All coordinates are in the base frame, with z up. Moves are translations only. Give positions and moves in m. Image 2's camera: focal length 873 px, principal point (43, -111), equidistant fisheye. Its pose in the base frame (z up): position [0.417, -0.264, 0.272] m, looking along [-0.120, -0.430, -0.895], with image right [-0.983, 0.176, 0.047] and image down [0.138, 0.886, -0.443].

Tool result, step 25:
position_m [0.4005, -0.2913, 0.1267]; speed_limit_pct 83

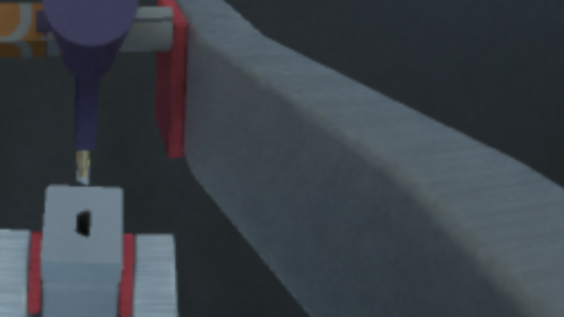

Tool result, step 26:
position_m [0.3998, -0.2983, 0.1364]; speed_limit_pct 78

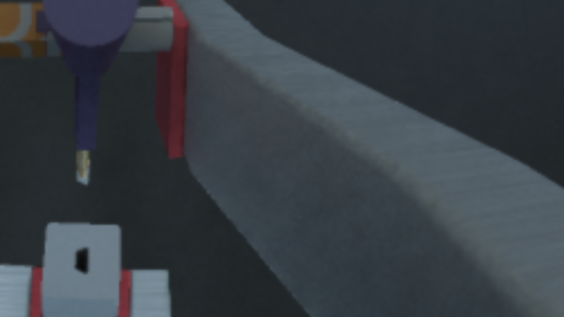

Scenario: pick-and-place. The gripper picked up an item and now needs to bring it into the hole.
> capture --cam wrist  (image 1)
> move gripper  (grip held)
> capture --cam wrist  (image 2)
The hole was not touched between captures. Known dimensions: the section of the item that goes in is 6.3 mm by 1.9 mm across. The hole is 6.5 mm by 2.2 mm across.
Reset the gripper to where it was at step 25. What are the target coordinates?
[0.4005, -0.2913, 0.1267]
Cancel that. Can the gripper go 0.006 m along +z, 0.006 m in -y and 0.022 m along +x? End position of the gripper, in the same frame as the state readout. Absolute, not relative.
[0.4218, -0.3043, 0.1424]
